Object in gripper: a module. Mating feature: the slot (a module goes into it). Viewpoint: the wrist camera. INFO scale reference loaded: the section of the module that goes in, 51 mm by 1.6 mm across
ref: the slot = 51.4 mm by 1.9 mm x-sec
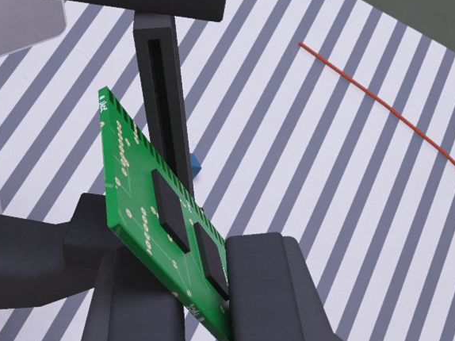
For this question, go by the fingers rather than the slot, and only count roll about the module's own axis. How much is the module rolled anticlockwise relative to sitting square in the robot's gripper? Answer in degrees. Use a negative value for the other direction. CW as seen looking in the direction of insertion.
23
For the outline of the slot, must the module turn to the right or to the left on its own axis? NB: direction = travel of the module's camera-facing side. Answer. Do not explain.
right
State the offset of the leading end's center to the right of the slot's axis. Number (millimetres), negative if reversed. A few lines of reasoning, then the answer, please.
Leading end at (181, 189), slot at (170, 168)
Gap along the axis ≈ 2.9 mm
Pushed straight in, it lands at (180, 179)
Its miss has a component of 9.8 px to the right
Scale that way ≈ 5.41 px/mm
Offset = 9.8 / 5.41 = 1.8 mm
Answer: 1.8
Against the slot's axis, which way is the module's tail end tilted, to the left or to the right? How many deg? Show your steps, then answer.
Leading end at (181, 189)
30 mm back along its center line: (209, 318)
If it were straight, that would be at (185, 321)
The difference has a component of 24.3 px to the right
At about 6.84 px/mm, that's 24.3 / 6.84 = 3.6 mm
Its tail end leans asin(3.6 / 30) = 7° that way, so its leading end points to the left
Answer: 7 degrees right
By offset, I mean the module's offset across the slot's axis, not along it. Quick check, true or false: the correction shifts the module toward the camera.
True
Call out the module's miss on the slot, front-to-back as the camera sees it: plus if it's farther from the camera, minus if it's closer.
+2.8 mm
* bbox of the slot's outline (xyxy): [147, 41, 188, 262]
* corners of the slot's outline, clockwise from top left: (147, 42), (159, 41), (188, 261), (179, 262)
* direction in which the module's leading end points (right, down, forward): [-0.23, -0.63, 0.74]
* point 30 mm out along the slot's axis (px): (172, 293)
